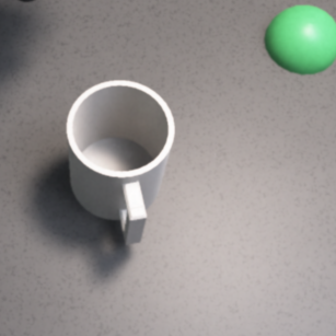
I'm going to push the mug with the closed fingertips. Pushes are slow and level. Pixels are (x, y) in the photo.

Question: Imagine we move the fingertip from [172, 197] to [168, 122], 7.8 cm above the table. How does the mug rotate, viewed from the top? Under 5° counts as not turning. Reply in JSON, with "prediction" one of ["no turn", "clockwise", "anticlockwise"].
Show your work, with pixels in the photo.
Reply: In the photo, it goes mostly up.
The center of mass is at [119, 164]. Projected to the push's height, it's at [121, 144].
The push's line passes right of the center of mass.
Pushing up, right of the center of mass, turns it counterclockwise.
Answer: {"prediction": "anticlockwise"}
